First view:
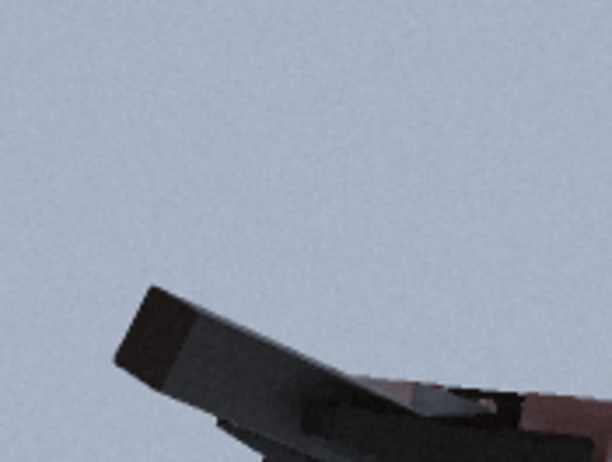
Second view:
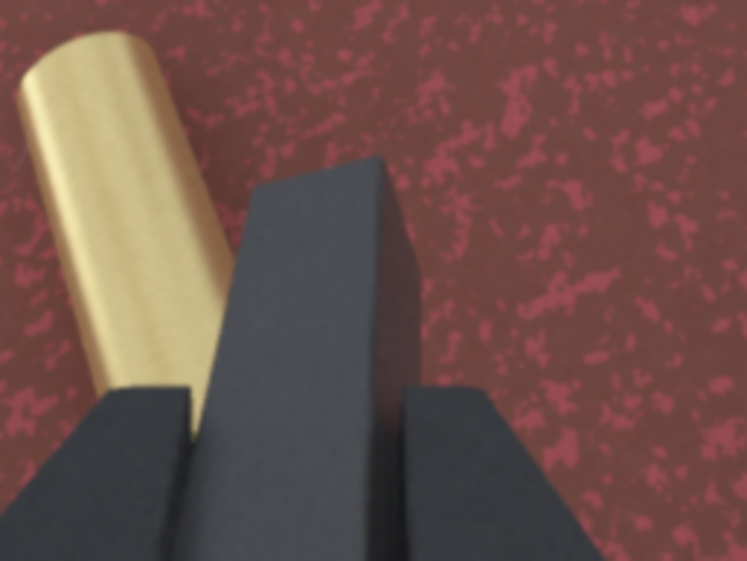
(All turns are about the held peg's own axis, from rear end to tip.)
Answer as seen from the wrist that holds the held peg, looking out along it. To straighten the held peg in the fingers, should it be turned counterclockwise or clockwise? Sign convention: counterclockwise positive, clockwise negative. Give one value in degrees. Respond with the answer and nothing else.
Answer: -17
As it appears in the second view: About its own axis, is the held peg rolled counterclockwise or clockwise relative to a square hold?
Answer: counterclockwise
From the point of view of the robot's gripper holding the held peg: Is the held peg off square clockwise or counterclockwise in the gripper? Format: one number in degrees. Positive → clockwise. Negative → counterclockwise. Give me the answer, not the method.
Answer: -17
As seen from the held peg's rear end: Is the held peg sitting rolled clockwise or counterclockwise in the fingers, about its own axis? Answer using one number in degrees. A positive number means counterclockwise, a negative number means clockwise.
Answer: 17
